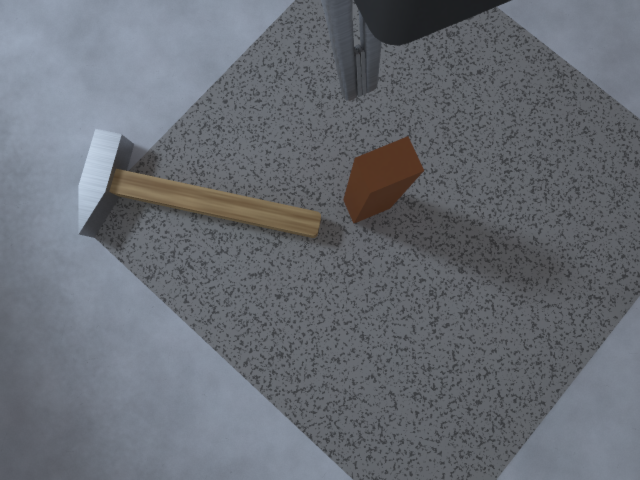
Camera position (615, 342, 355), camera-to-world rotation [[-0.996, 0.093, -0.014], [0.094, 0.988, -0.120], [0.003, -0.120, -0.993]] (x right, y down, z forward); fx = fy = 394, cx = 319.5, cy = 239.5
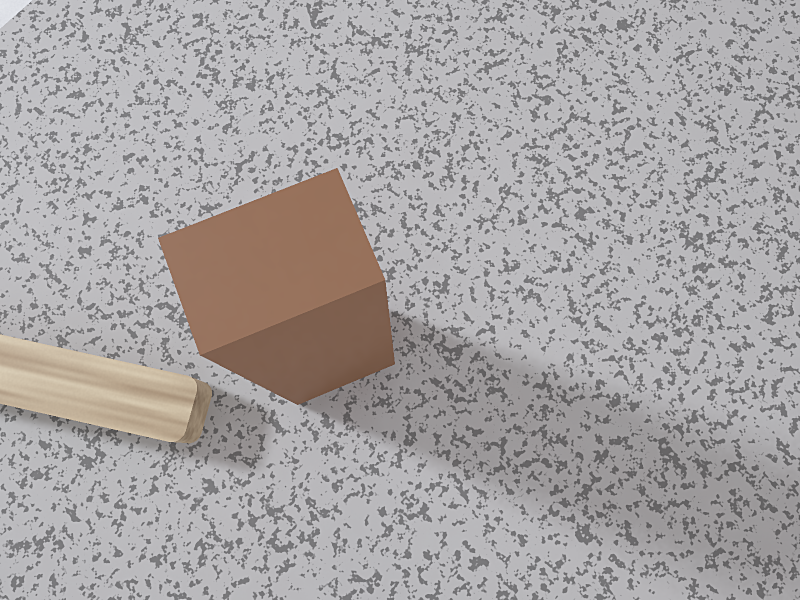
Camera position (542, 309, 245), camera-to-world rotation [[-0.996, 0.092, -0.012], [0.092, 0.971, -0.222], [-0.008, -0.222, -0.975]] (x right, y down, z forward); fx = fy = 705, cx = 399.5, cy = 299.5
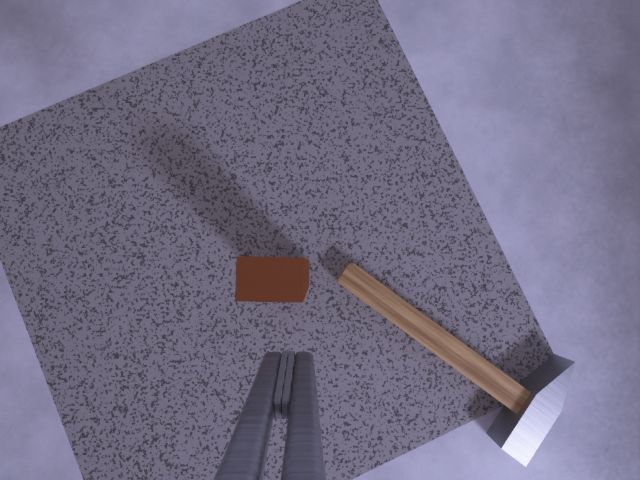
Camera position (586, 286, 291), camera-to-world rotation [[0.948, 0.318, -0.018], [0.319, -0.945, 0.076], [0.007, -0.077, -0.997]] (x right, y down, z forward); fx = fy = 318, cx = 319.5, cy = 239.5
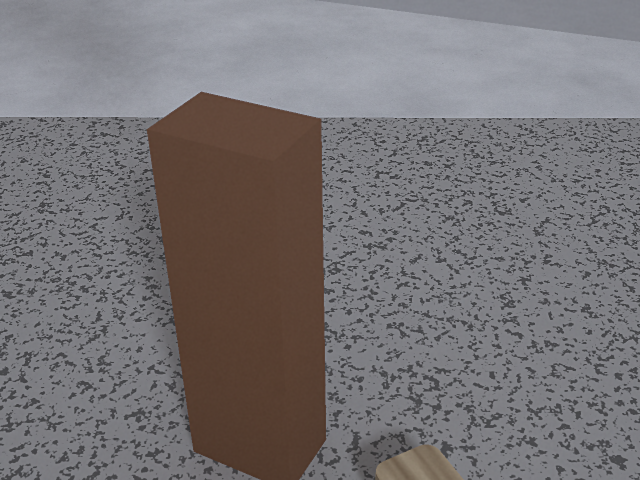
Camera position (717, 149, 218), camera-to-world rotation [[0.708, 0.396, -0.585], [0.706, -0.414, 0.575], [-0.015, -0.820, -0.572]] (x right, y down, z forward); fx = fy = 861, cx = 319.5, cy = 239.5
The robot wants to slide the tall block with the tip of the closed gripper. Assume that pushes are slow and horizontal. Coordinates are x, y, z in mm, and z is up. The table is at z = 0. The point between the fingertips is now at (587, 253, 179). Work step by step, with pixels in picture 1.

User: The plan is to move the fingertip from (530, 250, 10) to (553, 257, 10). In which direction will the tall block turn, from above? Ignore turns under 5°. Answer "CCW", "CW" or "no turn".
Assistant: Center of mass: (375, 188)
Path: (403, 175) to (379, 185)
Looking along the push, its line passes 10 mm right of the center of mass.
Pushing on the right turns it counterclockwise.
Answer: CCW
